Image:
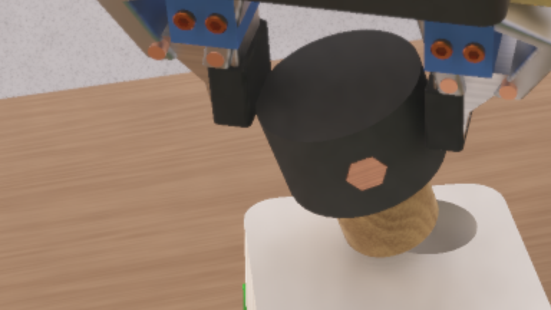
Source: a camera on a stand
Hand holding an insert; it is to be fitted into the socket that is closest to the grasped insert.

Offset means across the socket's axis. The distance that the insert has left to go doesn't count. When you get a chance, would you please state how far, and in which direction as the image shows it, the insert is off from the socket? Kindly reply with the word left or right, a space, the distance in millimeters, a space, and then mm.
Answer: left 10 mm
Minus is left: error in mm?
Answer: -10 mm
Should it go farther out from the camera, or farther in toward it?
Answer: Farther out from the camera, 8 mm.
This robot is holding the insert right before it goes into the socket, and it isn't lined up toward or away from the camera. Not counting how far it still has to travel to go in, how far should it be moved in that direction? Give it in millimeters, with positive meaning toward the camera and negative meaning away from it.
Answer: -8 mm
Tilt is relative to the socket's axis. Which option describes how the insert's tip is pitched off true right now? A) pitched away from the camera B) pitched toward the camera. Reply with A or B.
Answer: A
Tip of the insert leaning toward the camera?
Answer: No
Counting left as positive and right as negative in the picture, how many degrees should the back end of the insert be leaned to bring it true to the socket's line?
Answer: -17°
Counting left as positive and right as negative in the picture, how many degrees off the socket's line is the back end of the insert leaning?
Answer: 17°
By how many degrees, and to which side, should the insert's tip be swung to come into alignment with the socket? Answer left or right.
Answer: 17 degrees, left
